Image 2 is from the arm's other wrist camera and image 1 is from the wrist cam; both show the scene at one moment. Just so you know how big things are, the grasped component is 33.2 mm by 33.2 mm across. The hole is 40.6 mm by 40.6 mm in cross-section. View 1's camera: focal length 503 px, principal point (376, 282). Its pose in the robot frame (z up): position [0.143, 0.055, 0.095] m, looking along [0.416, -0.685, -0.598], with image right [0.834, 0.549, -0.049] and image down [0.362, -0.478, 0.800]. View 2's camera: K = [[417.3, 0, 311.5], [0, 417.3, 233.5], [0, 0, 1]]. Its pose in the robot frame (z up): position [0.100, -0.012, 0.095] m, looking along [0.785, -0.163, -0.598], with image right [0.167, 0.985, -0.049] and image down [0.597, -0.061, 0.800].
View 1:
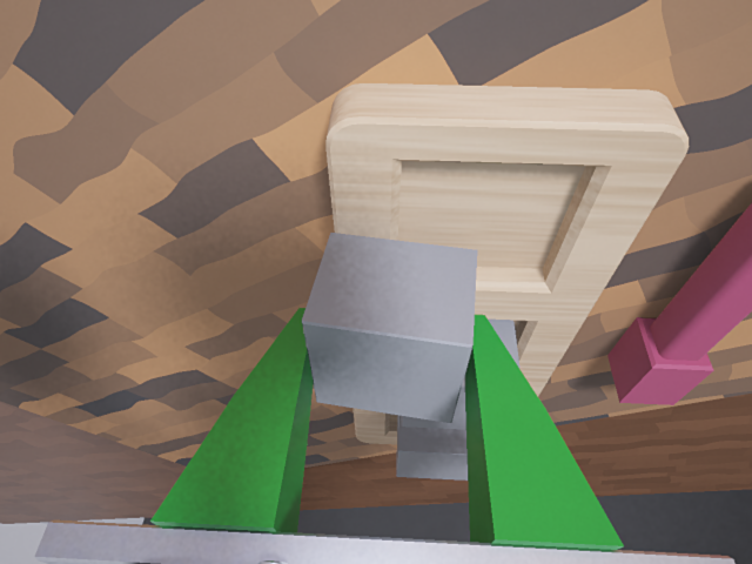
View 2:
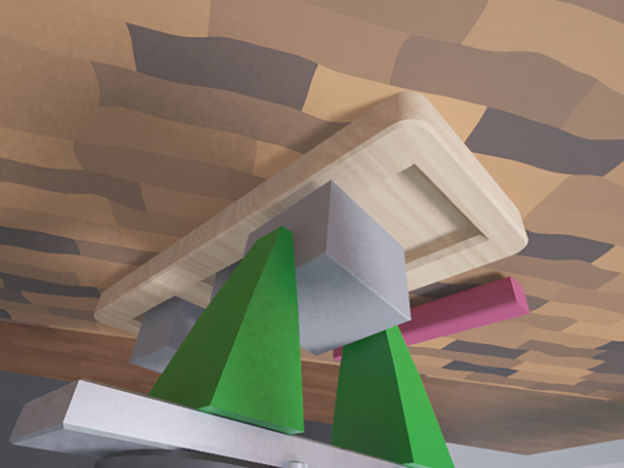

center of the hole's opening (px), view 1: (483, 235)
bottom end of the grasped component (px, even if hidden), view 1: (400, 287)
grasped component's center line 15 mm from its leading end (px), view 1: (391, 336)
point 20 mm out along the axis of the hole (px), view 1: (490, 304)
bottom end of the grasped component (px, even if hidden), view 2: (325, 239)
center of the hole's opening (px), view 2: (392, 234)
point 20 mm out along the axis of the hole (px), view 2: (396, 288)
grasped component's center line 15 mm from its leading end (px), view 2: (322, 278)
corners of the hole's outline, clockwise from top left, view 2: (304, 229), (412, 170), (480, 239), (378, 279)
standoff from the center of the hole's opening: 7.8 mm
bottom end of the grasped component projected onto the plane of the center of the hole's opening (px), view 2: (326, 219)
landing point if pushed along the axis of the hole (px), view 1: (400, 263)
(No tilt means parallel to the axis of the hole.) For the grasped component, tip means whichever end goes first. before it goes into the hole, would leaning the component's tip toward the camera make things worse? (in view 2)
no
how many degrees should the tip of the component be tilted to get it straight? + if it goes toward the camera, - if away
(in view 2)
+8°
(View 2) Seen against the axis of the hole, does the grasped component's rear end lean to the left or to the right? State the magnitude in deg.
1 deg left
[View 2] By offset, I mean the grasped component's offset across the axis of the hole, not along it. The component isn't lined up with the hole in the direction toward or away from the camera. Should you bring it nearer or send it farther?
Farther
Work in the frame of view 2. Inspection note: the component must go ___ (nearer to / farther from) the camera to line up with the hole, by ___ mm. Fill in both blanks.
Farther from, 8.4 mm
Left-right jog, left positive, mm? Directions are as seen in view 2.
-20.8 mm
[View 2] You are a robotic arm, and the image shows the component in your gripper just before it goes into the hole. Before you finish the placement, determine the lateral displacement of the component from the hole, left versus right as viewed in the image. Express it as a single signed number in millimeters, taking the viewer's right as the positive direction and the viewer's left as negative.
-20.8 mm
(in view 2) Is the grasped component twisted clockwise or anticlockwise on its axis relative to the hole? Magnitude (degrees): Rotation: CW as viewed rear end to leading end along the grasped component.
0 deg
